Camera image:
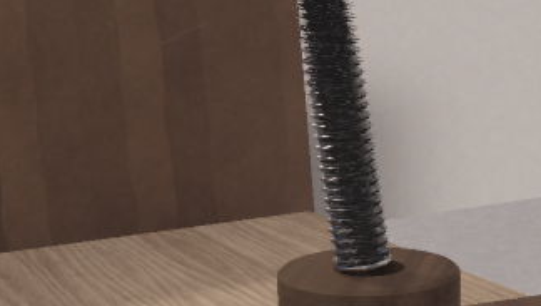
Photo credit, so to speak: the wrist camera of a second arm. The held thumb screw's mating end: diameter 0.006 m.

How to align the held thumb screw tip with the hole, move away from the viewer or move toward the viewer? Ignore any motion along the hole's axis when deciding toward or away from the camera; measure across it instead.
Away
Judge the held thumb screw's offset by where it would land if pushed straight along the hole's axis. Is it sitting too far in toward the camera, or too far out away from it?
Too far in toward the camera
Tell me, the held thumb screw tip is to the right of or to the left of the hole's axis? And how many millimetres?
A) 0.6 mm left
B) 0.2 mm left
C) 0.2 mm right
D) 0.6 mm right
A
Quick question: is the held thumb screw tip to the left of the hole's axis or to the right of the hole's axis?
Left
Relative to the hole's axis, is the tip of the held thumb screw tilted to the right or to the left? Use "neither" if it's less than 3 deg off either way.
Right
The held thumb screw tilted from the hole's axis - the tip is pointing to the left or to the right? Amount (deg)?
7 deg right
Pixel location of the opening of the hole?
(369, 267)
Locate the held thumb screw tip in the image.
(363, 264)
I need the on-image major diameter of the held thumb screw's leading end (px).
58
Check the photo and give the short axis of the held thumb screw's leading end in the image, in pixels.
15
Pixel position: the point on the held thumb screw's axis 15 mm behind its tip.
(341, 116)
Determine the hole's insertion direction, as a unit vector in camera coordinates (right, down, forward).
[-0.02, 0.97, 0.24]
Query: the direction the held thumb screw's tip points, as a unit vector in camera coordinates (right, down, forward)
[0.10, 0.96, 0.27]
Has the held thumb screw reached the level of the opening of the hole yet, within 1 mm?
Yes
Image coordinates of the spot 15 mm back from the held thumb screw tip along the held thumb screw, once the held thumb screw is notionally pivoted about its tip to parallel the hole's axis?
(360, 115)
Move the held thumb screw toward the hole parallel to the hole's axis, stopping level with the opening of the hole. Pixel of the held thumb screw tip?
(363, 271)
